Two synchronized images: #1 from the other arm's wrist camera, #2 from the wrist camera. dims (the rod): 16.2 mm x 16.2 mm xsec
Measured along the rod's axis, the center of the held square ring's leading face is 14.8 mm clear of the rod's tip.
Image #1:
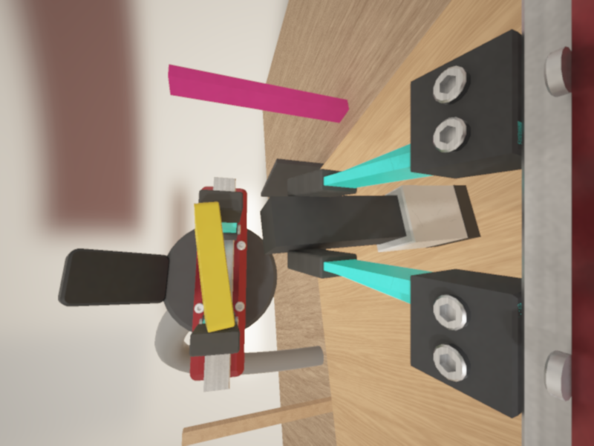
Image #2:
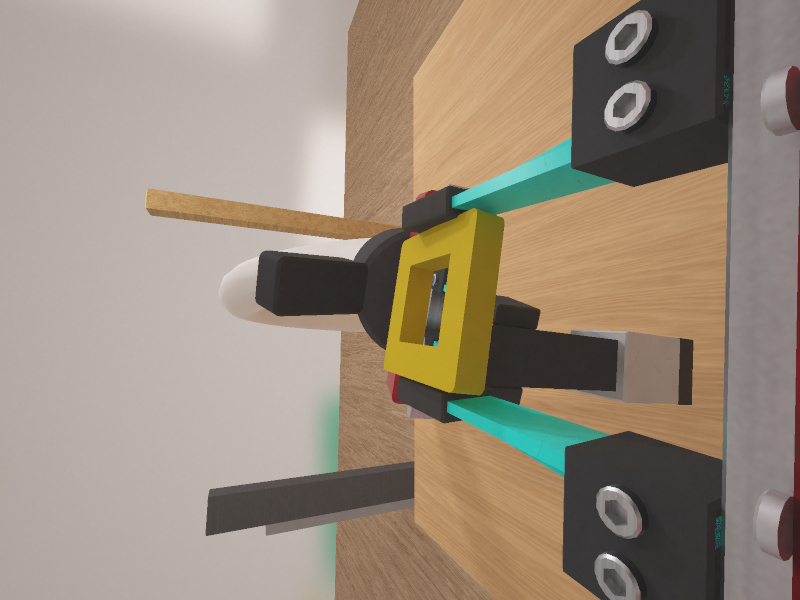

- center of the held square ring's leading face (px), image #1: [221, 267]
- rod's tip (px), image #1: [267, 227]
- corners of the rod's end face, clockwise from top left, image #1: [270, 196], [276, 246], [264, 254], [259, 211]
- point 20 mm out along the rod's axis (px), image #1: [204, 230]
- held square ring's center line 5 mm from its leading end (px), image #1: [206, 269]
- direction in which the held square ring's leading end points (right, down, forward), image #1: [0.92, -0.10, 0.37]
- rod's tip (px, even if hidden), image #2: [469, 352]
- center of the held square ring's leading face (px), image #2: [447, 306]
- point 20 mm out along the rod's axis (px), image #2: [405, 346]
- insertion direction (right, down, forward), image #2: [0.91, 0.13, 0.39]
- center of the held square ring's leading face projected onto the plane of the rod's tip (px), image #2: [496, 313]
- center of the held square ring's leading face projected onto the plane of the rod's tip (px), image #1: [263, 263]
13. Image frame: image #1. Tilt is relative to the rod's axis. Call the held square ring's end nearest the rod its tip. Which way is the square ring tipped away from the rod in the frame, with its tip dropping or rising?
rising
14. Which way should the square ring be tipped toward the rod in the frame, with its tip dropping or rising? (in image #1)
dropping
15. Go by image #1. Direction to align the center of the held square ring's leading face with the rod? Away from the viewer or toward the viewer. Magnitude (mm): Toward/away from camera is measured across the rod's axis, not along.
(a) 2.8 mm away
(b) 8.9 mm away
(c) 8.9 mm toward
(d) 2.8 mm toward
c
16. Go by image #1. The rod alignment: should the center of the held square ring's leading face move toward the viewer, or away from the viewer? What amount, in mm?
8.9 mm toward
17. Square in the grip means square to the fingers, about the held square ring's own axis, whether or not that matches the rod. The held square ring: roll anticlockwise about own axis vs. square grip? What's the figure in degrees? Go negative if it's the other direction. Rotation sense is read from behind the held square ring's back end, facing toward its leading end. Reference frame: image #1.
+2.9
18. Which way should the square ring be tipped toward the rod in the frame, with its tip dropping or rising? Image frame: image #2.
rising
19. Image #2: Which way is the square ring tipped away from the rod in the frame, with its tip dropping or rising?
dropping
